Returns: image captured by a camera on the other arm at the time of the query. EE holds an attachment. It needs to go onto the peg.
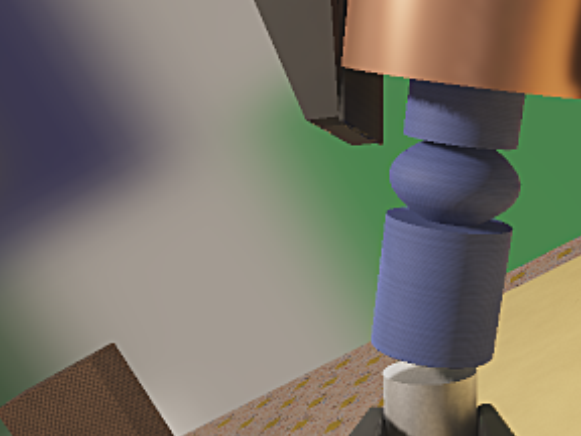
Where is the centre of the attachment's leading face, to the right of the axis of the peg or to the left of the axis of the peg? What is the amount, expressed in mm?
right, 1 mm

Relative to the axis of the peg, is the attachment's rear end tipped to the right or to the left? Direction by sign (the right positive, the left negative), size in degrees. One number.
+9

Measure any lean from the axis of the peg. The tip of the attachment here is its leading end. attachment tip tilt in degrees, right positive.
-9

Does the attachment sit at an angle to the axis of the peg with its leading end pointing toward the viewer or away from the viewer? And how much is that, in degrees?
away, 2°

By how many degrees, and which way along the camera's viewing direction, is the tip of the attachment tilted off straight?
2° away from the camera
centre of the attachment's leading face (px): (432, 348)
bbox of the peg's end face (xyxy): [382, 358, 476, 384]
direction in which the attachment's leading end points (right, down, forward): [-0.13, 0.96, 0.26]
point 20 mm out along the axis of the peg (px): (426, 266)
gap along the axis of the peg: 5 mm
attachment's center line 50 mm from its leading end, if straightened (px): (423, 71)
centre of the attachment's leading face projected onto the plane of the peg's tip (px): (432, 373)
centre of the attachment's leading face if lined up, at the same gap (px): (428, 345)
